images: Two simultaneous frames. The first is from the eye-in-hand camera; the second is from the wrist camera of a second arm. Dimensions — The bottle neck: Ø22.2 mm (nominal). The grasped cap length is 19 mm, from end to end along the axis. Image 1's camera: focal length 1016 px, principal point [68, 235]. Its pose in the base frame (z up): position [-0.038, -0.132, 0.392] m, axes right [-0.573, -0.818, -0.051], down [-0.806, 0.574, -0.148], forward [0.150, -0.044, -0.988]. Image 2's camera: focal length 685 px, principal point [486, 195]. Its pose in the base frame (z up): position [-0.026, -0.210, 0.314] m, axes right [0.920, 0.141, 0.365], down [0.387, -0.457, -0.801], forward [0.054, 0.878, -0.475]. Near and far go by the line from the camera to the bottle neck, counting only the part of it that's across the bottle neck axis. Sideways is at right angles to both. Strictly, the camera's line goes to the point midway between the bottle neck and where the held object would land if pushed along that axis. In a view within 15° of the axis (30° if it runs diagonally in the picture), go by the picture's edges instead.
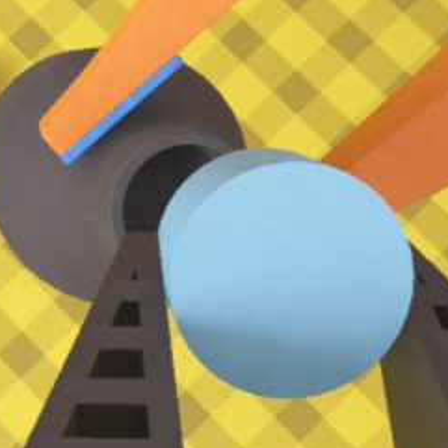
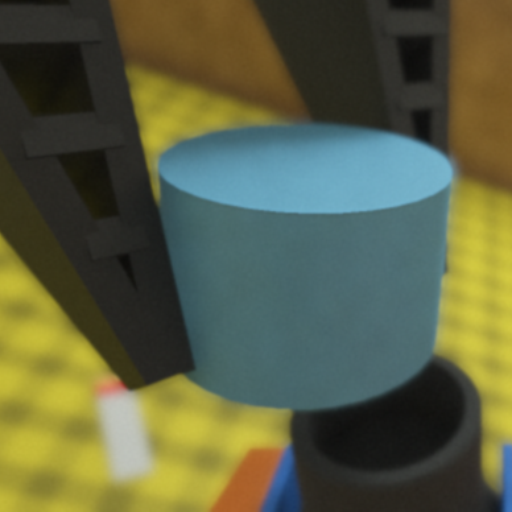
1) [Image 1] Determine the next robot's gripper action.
Tilt the grasped cap's tail end 5 degrees toward the top of the picture and 8 degrees further from the camera, pivoting on its leading end. Move the grasped cap 0.6 mm toward the top of the picture and 7.2 mm nearer to the camera. Then slide it straight on.
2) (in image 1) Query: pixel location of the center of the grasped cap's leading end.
[260, 251]
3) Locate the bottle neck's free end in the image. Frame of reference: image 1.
[186, 209]
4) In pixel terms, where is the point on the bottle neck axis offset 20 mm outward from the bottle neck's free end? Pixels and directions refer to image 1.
[233, 232]
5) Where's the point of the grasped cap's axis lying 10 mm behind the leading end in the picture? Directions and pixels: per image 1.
[275, 267]
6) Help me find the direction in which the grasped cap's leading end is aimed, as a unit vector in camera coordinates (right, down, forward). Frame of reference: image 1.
[0.01, -0.17, 0.99]
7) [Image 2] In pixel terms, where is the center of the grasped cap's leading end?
[309, 330]
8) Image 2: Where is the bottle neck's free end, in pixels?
[387, 407]
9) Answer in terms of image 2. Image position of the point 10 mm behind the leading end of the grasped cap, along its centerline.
[311, 242]
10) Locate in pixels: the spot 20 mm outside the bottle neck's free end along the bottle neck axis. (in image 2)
[373, 260]
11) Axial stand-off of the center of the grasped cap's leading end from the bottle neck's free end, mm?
12.7 mm
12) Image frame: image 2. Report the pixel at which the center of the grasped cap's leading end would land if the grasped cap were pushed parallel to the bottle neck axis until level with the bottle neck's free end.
[322, 420]
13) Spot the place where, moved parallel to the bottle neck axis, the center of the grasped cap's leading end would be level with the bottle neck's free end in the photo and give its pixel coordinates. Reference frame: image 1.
[229, 235]
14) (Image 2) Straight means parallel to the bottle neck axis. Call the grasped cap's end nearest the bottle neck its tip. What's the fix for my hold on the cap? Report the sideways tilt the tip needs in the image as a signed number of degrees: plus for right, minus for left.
8°
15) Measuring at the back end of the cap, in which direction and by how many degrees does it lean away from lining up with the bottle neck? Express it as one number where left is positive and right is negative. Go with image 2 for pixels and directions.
-8°
